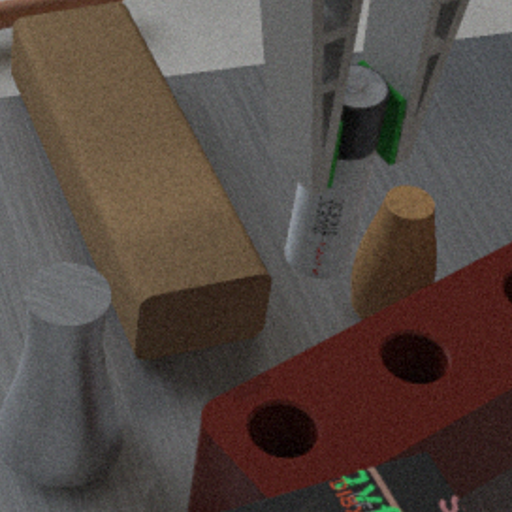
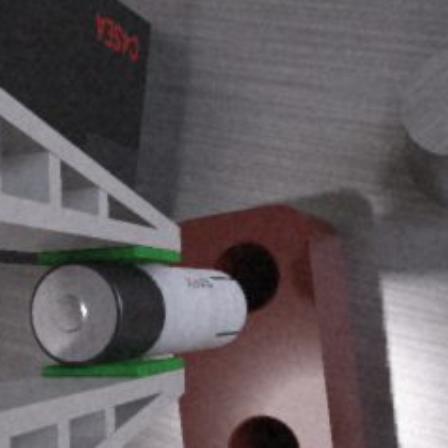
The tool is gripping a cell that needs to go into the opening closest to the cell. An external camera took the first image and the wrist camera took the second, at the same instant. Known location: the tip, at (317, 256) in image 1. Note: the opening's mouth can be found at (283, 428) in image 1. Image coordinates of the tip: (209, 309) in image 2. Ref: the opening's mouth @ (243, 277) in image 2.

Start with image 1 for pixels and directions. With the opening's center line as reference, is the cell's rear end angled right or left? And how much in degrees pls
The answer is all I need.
Right, 1°

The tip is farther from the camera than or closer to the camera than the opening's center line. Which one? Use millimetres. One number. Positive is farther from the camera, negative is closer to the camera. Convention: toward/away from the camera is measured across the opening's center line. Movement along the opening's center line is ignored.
+10.6

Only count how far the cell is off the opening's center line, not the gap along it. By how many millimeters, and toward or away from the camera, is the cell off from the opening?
10.6 mm away from the camera.
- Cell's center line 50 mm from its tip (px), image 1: (355, 85)
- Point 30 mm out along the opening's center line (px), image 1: (300, 341)
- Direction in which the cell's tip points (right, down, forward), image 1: [-0.06, 0.72, 0.69]
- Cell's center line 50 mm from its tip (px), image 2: (73, 313)
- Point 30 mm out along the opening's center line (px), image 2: (199, 274)
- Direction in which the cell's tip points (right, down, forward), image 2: [0.49, -0.04, 0.87]
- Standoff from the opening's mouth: 46.6 mm
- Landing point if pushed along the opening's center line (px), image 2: (276, 307)
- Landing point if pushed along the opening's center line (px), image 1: (290, 394)
